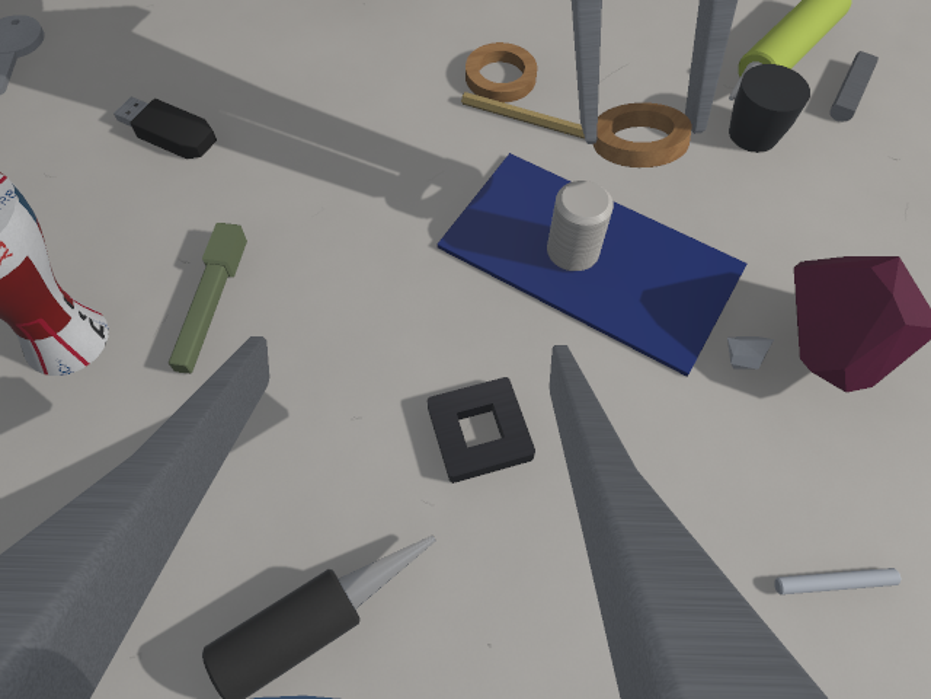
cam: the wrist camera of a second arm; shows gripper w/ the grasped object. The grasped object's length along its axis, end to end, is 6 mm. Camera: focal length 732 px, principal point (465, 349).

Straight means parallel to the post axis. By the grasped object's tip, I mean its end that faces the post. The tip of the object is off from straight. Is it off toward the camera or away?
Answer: toward
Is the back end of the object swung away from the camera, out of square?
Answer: Yes
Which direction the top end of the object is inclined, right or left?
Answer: It is inclined to the left.
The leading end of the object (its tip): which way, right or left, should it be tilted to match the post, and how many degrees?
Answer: Left, 10°
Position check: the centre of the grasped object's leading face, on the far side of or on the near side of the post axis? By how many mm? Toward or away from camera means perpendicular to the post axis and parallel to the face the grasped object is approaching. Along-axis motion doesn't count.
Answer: 18.6 mm to the far side
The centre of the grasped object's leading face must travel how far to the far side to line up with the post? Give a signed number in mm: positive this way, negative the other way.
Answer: -18.6
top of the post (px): (585, 198)
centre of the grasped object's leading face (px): (640, 142)
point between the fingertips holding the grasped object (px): (641, 130)
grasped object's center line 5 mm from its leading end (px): (641, 129)
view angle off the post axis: 42 degrees
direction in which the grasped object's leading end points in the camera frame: [0.09, 0.70, 0.71]
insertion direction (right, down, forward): [-0.01, 0.48, 0.88]
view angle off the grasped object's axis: 60 degrees
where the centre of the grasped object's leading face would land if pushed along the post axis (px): (632, 170)
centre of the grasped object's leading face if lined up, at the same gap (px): (591, 171)
